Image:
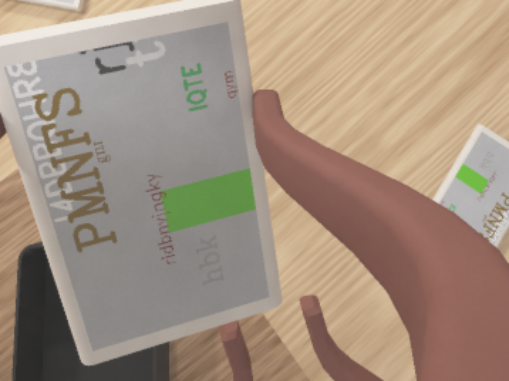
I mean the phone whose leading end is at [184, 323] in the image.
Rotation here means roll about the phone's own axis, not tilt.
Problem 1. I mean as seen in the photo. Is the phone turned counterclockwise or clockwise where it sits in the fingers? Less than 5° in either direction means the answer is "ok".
Counterclockwise
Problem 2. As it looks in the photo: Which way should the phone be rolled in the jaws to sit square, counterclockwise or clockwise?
Clockwise
